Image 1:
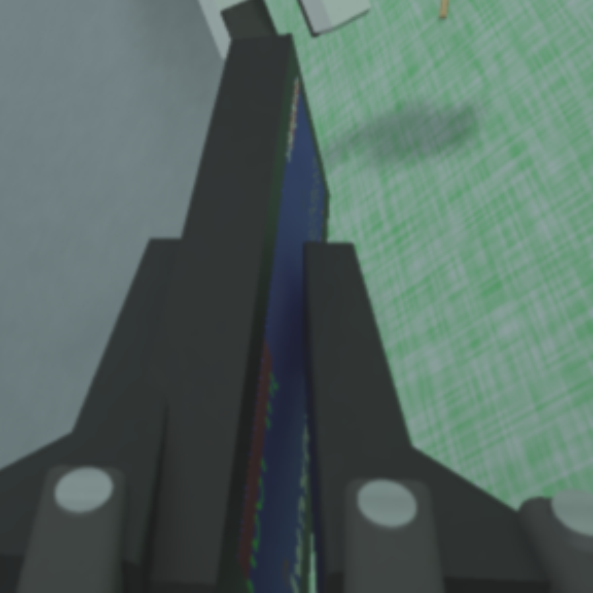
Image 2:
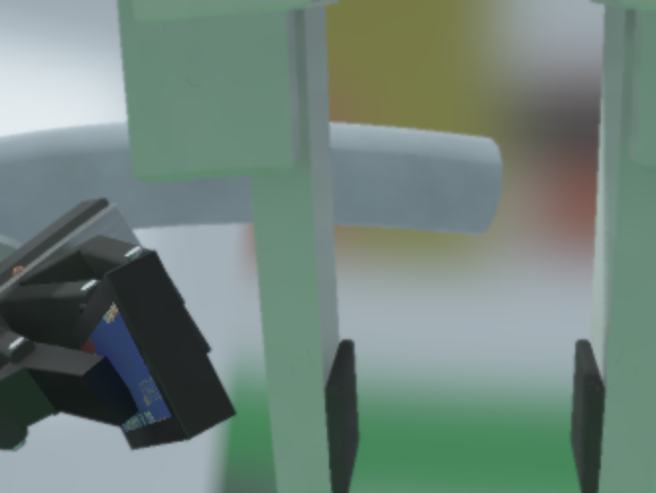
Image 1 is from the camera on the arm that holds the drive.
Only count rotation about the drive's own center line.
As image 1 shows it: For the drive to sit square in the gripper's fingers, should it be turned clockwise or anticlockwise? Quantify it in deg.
clockwise, 12°

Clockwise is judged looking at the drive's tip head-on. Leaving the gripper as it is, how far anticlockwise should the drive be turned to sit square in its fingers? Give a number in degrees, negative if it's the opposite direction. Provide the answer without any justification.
12

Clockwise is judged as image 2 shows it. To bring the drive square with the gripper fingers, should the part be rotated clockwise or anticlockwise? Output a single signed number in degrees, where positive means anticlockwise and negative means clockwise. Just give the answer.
12

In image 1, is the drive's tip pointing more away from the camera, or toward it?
away

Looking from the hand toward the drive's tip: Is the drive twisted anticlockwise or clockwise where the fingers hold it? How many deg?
anticlockwise, 12°
